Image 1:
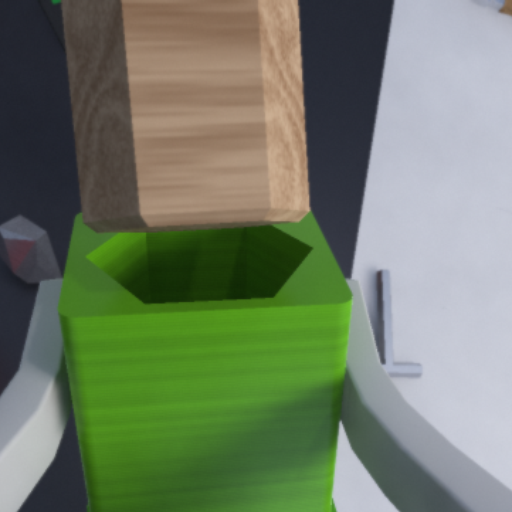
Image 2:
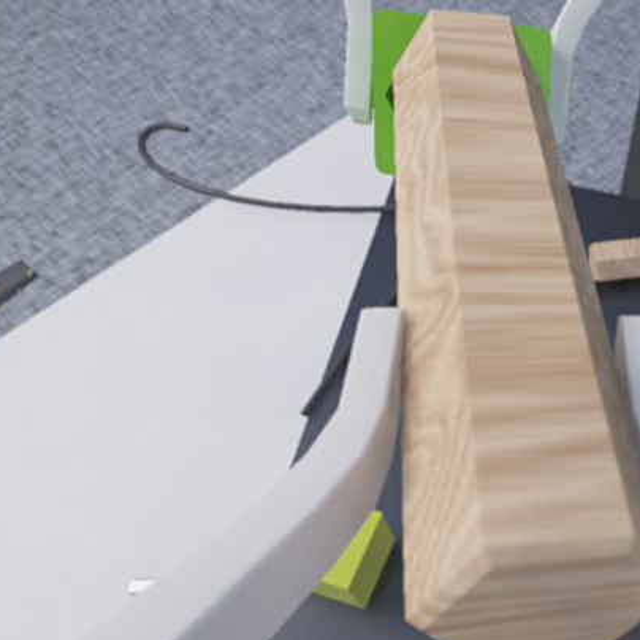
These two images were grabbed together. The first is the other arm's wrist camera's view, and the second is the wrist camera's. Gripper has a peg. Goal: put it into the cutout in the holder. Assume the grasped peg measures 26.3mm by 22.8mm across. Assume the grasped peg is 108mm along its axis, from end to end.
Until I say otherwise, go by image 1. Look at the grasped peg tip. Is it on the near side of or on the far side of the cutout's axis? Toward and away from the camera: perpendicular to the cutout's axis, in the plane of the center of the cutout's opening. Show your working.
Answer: Leading end at x=200, y=227, cutout at x=202, y=252
Gap along the axis ≈ 5.8 mm
Pushed straight in, it lands at x=201, y=271
Its miss has a component of 19.4 px to the near side
Scale that way ≈ 3.63 px/mm
Offset = 19.4 / 3.63 = 5.3 mm
Answer: Near side

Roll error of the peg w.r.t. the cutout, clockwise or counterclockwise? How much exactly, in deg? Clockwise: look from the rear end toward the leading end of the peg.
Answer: 1° counterclockwise

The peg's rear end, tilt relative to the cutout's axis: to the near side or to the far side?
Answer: Far side

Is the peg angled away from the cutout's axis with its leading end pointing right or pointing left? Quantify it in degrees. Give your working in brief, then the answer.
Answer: Leading end at x=200, y=227
20 mm back along its center line: x=186, y=48
If it were straight, that would be at x=195, y=45
The difference has a component of 9.0 px left
At about 9.41 px/mm, that's 9.0 / 9.41 = 1.0 mm
Its rear end leans asin(1.0 / 20) = 3° that way, so its leading end points right
Answer: 3° right
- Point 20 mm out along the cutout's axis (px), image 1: x=197, y=90
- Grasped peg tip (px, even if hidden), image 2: x=468, y=72
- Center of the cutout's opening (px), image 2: x=463, y=101
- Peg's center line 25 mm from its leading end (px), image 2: x=479, y=146
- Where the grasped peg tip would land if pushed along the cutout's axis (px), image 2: x=466, y=72
